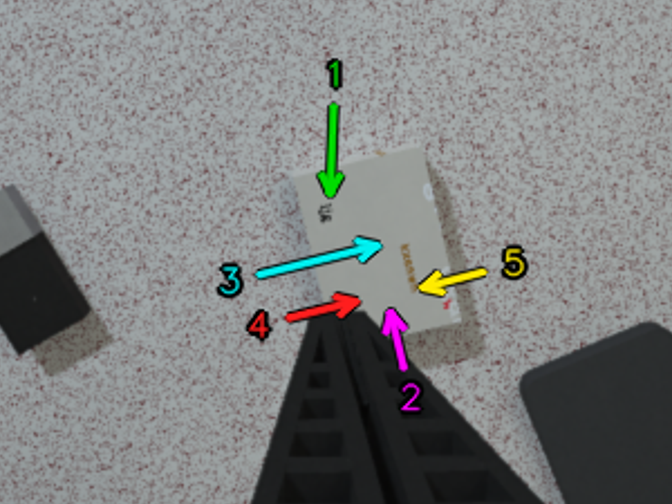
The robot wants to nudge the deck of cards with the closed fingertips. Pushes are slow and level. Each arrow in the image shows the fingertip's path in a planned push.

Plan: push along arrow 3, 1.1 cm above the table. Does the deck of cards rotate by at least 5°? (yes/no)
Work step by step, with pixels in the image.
The push goes from [259, 274] to [377, 245].
In the image, it goes mostly right.
The center of mass is at [375, 245].
The push's line passes through the center of mass.
Pushing right, through the center of mass, slides it with almost no turn.
Answer: no
